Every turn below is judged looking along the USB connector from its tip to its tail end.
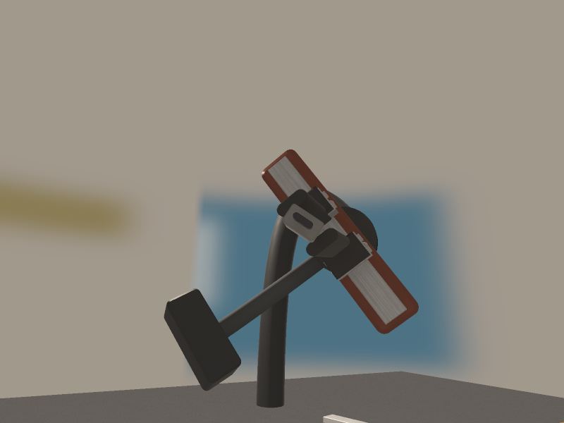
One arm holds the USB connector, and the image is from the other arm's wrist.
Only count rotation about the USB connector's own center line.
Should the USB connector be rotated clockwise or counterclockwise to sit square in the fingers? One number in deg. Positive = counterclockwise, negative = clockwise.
-19
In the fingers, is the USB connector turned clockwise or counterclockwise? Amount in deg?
counterclockwise, 19°
